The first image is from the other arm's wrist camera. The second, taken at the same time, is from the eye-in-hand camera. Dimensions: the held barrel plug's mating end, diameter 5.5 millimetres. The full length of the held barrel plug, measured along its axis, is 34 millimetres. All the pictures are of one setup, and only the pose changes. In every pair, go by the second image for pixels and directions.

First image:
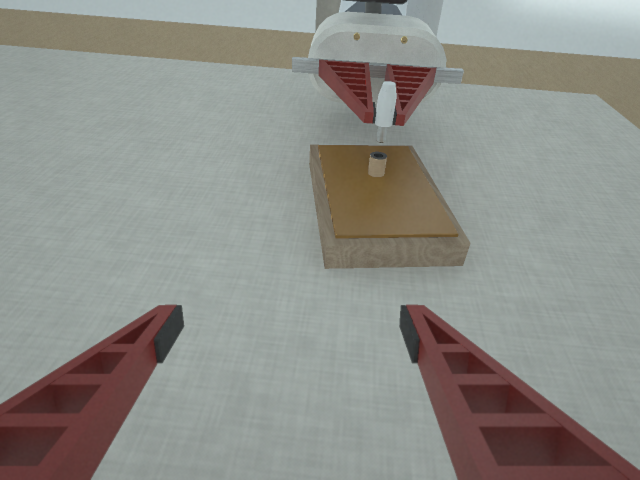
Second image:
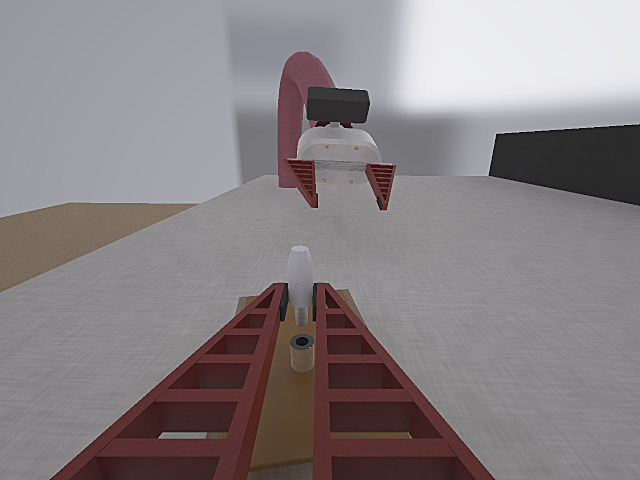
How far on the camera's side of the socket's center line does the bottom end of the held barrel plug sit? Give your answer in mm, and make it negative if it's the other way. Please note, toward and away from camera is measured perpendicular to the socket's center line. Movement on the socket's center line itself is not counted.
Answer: 0.0
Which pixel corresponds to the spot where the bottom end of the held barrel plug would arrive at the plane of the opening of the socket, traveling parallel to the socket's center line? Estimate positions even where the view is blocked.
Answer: [302, 341]
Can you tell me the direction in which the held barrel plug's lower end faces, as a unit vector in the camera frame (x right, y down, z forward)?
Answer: [0.00, 0.95, 0.32]

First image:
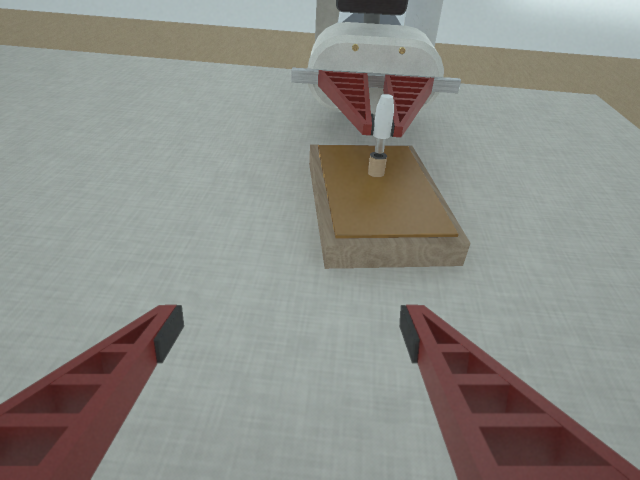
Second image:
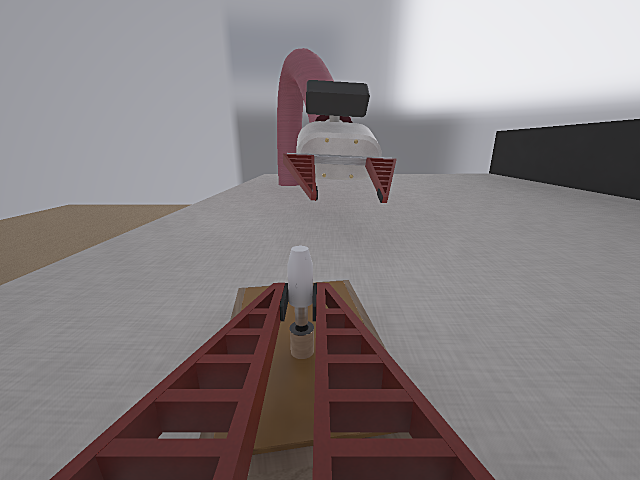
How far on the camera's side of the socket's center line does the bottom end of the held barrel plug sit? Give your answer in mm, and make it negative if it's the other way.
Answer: 0.0
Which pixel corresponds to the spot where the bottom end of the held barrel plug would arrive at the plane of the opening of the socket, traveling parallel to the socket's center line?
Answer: [301, 327]
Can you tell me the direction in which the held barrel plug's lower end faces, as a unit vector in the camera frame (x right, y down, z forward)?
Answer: [0.00, 0.95, 0.32]
